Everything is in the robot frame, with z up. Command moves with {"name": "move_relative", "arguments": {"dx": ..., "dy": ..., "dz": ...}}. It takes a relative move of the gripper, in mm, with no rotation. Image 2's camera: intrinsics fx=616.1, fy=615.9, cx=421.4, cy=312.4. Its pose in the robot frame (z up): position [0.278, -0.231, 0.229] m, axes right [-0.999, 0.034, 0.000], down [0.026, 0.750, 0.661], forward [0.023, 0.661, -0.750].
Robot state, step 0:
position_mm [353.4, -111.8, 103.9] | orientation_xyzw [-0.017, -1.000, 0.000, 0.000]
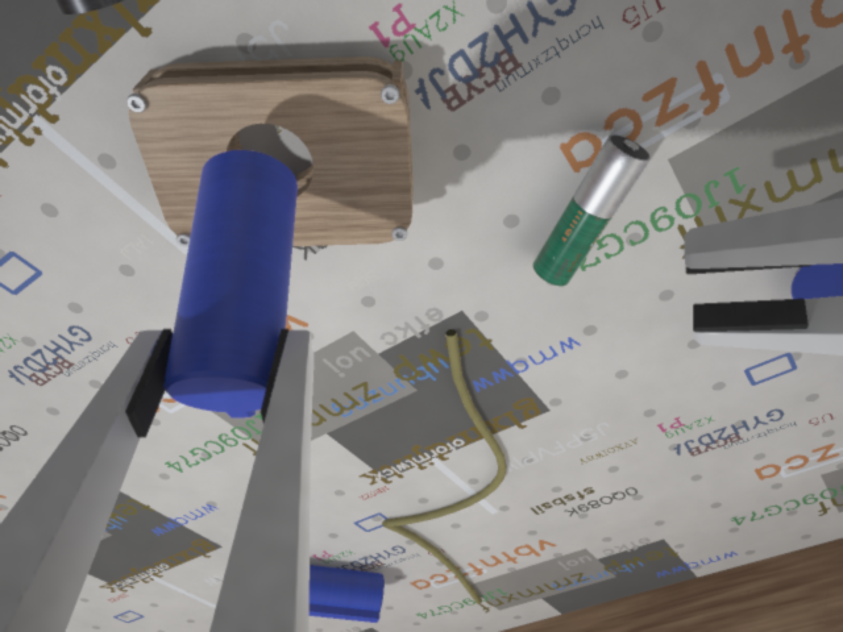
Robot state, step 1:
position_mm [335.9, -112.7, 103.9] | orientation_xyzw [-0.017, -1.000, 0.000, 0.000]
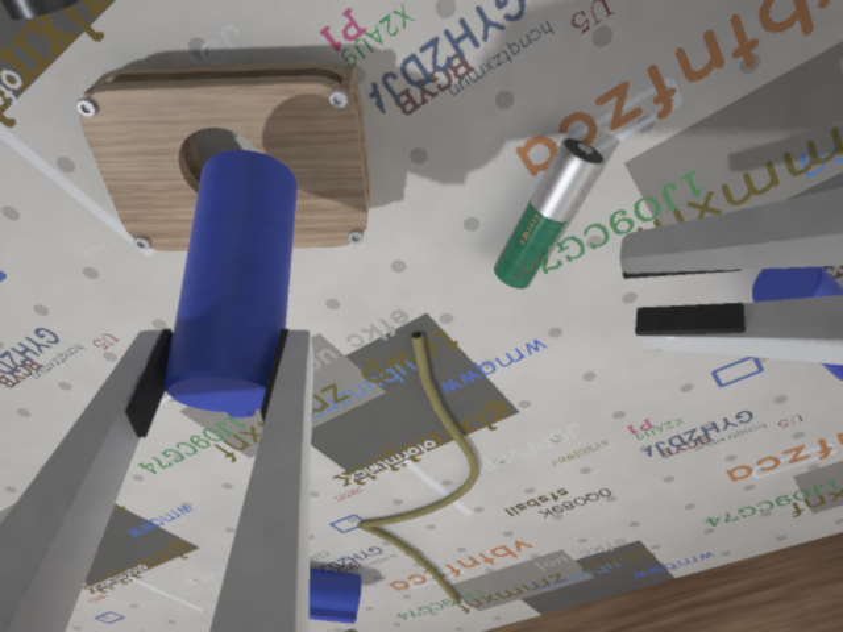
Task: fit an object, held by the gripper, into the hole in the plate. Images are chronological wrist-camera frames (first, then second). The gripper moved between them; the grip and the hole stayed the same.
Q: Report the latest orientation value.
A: [-0.017, -1.000, 0.000, 0.000]
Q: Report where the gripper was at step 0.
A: [353.4, -111.8, 103.9]
